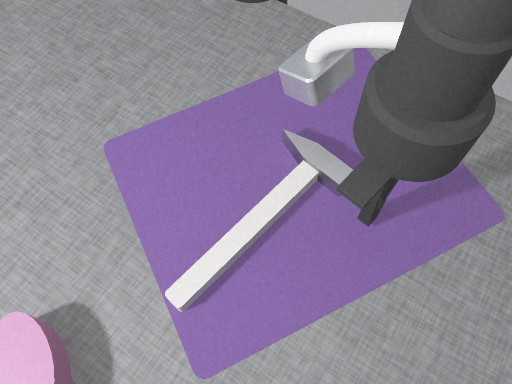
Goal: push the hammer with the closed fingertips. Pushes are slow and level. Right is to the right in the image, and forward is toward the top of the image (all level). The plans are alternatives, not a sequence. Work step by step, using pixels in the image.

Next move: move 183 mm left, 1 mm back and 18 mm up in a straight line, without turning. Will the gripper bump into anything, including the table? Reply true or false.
Path of the gripper's tip: [366, 217] to [160, 212]
Height above the table: 5 mm to 24 mm
After 75 mm, a finger hits the hammer at [280, 209].
Answer: true

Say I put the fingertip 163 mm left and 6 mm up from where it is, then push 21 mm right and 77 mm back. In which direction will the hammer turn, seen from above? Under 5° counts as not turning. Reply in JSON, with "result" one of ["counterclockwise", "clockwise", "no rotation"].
Center of mass: [311, 171]
Path: [185, 217] to [204, 304]
Looking along the push, its line passes 123 mm right of the center of mass.
Pushing on the right turns it counterclockwise.
Answer: {"result": "counterclockwise"}

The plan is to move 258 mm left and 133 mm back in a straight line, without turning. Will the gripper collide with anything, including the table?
Path of the gripper's tip: [366, 217] to [53, 377]
Height above the table: 5 mm to 5 mm
After 164 mm, a finger hits the hammer at [194, 293].
Answer: Yes.

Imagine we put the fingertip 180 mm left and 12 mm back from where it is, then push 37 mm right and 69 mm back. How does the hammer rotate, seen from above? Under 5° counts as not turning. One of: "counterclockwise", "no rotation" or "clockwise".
Center of mass: [311, 171]
Path: [167, 232] to [203, 309]
Looking along the push, its line passes 144 mm right of the center of mass.
Pushing on the right turns it counterclockwise.
Answer: counterclockwise
